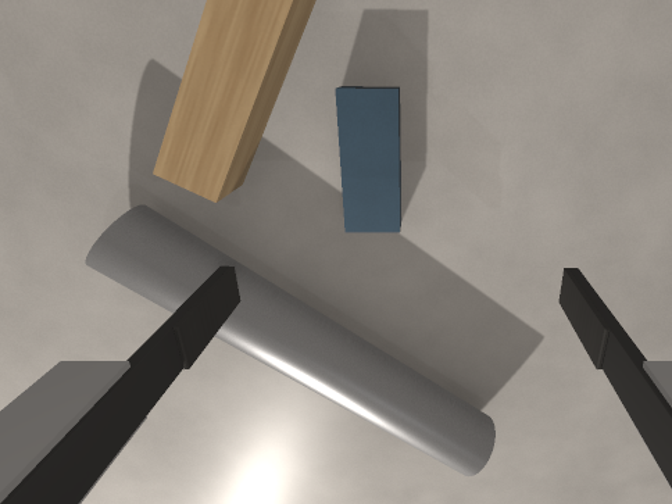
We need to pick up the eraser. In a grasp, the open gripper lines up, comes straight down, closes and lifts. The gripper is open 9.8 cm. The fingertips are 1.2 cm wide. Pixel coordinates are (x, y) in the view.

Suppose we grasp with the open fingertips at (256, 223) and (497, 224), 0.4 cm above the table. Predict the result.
It's held firmly, and lifts cleanly.
